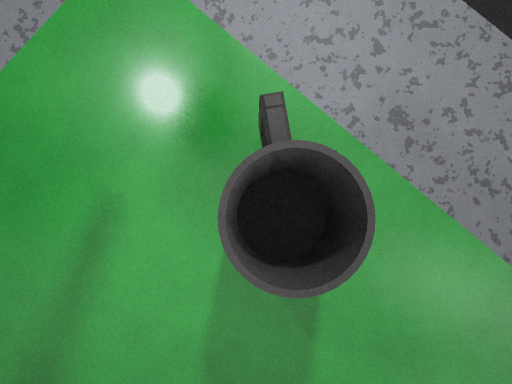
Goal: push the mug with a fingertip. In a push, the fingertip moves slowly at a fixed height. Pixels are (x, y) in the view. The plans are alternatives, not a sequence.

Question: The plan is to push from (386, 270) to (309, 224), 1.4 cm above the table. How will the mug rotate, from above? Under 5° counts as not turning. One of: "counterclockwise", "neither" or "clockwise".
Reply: neither

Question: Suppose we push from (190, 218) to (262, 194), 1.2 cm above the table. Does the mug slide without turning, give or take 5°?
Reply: No

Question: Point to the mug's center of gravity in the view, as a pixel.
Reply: (284, 205)
